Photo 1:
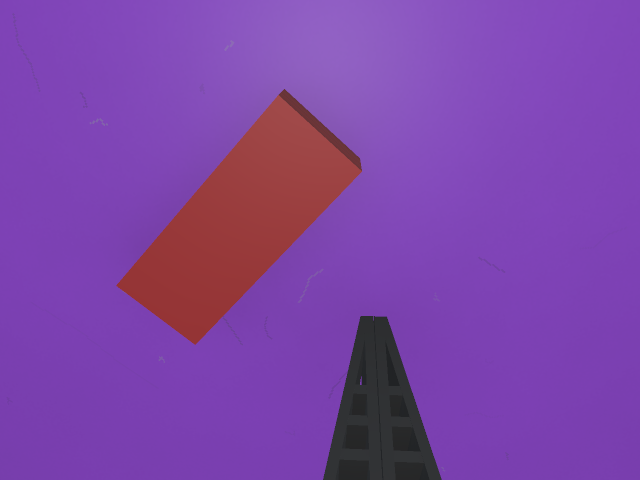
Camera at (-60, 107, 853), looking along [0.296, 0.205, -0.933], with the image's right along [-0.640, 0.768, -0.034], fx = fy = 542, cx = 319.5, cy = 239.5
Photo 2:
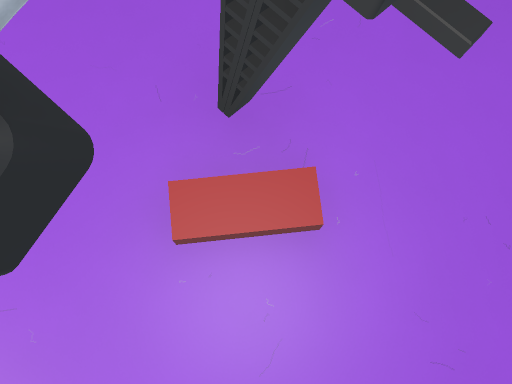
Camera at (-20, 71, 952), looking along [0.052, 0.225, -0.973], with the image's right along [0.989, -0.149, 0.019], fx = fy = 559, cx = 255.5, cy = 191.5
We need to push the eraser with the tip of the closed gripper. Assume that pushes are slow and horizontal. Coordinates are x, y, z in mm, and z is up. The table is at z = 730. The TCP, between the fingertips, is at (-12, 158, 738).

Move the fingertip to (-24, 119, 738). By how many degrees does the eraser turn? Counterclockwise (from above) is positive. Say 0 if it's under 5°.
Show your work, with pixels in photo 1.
The push goes from (371, 334) to (276, 201).
In photo 1, it goes mostly up.
The center of mass is at (238, 221).
The push's line passes right of the center of mass.
Pushing up, right of the center of mass, turns it counterclockwise.
Answer: 25

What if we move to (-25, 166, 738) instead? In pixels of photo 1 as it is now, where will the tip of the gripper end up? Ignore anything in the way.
(431, 320)
